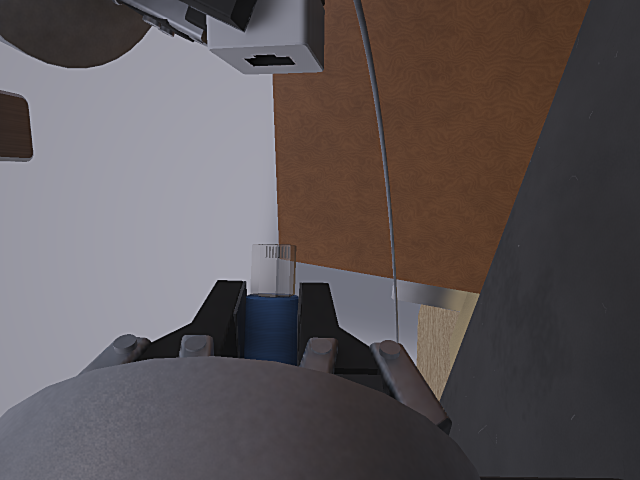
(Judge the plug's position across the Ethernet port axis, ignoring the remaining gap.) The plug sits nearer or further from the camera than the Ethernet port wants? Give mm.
Further, 2 mm.
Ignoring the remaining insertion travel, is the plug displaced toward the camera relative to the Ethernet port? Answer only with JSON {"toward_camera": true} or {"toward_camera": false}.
{"toward_camera": false}
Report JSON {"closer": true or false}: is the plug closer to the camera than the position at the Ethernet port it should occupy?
{"closer": false}
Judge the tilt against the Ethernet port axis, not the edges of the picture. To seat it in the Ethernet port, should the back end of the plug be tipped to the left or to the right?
right
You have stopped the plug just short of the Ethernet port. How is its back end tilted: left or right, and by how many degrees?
Left, 2°
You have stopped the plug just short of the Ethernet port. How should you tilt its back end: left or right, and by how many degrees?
Right, 2°
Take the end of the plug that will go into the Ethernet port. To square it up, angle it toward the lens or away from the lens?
Toward the lens
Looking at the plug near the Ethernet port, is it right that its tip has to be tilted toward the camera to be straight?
Yes
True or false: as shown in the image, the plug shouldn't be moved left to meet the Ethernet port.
False
